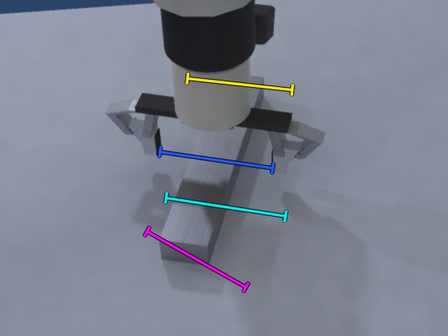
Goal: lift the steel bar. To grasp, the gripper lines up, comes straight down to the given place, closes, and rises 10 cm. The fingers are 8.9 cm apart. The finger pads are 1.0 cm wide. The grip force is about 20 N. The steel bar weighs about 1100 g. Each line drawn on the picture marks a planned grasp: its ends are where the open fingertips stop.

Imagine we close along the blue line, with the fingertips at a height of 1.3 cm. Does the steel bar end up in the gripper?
Yes.
